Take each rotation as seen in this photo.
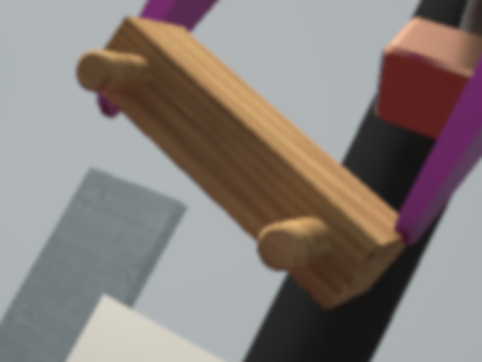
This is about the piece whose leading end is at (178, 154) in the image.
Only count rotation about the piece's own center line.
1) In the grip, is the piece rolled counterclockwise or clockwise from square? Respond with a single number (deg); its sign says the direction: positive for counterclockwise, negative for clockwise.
-20

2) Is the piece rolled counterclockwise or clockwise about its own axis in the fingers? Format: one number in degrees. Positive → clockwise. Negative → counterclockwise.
20
